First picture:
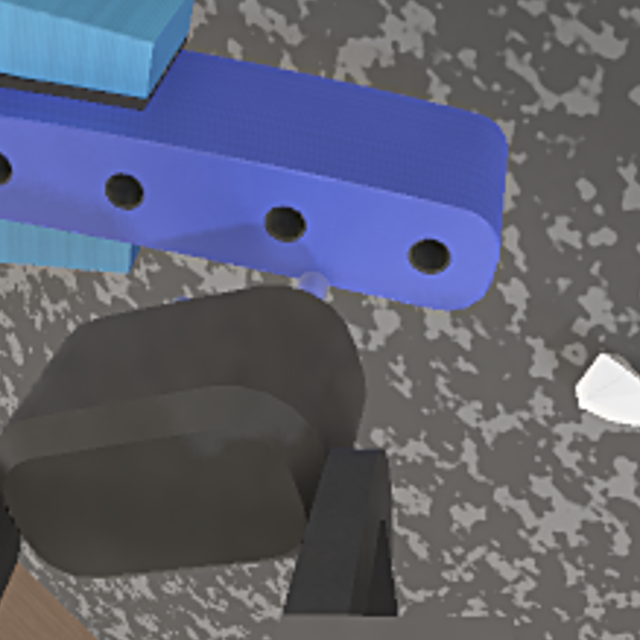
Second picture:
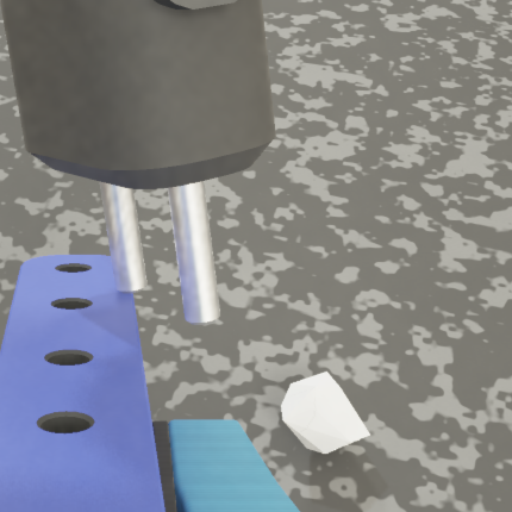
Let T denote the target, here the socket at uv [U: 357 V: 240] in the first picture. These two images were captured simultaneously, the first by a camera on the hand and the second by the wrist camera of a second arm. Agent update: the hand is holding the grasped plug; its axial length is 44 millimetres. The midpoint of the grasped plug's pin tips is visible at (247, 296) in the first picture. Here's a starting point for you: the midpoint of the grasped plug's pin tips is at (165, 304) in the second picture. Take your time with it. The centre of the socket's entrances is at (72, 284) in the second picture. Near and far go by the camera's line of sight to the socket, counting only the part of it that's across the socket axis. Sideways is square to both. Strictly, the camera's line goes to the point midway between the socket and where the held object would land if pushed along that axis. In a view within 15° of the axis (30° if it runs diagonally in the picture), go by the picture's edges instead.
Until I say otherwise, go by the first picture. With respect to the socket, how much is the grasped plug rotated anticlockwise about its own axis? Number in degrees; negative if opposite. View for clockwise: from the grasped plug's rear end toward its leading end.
25

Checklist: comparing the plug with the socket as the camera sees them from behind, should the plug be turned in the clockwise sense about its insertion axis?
Yes

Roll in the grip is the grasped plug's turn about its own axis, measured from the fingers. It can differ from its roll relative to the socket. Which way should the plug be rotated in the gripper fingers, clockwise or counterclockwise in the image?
Clockwise

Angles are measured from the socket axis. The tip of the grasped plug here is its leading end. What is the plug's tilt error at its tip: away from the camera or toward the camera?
The tip is off by 8° away from the camera.

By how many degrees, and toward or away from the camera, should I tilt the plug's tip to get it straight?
8 degrees, toward the camera.

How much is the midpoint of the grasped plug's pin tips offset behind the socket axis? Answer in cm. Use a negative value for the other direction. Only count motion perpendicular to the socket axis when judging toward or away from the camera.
1.4

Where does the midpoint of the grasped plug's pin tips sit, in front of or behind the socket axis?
Behind

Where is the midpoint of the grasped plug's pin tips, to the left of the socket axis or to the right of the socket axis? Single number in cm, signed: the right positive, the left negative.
-1.1
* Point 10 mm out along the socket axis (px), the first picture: (344, 285)
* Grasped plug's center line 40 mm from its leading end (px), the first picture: (159, 482)
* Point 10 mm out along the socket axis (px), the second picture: (71, 215)
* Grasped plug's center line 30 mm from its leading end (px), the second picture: (133, 72)
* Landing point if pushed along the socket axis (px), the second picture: (165, 310)
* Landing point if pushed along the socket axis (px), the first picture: (249, 293)
